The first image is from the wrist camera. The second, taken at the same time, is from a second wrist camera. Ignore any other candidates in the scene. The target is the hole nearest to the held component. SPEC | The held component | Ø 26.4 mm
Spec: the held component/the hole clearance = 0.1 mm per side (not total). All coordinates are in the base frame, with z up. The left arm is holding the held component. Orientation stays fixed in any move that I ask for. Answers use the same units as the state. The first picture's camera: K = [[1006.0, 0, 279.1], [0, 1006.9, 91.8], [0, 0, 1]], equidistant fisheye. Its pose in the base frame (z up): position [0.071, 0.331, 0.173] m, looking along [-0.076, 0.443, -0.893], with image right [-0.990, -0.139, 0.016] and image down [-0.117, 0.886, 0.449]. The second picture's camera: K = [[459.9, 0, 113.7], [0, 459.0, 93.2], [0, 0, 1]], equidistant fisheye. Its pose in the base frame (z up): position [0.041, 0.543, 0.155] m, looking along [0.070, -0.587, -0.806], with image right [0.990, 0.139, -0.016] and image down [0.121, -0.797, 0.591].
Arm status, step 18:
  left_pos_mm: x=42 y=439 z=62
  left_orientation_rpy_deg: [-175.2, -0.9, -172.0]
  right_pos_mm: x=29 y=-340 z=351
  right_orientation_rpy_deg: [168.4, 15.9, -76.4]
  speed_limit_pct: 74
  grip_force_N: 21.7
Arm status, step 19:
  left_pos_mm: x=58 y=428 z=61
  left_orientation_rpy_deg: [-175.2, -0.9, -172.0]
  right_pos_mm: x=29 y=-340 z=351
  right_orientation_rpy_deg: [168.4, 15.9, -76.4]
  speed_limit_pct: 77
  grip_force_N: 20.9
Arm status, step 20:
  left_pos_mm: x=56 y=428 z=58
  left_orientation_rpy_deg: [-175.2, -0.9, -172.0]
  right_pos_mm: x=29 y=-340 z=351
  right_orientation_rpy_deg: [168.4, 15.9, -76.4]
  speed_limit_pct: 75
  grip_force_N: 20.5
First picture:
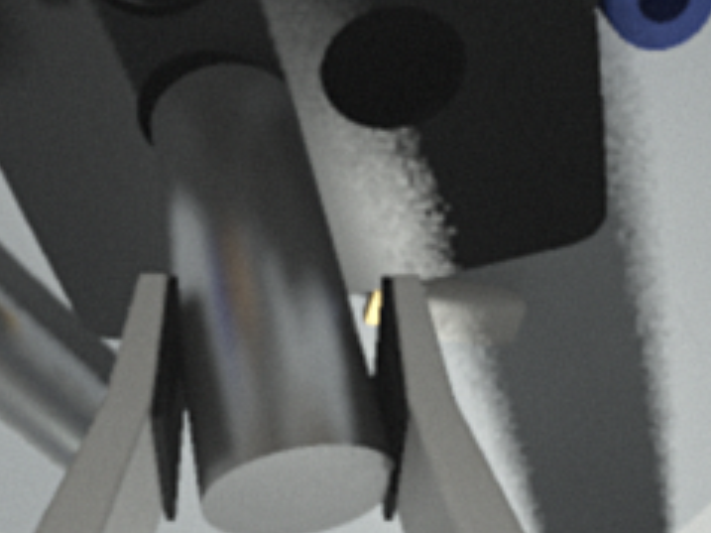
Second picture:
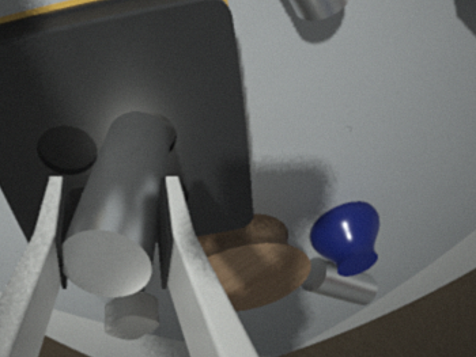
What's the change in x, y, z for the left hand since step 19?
x=-2 y=0 z=-3
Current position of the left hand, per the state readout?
x=56 y=428 z=58
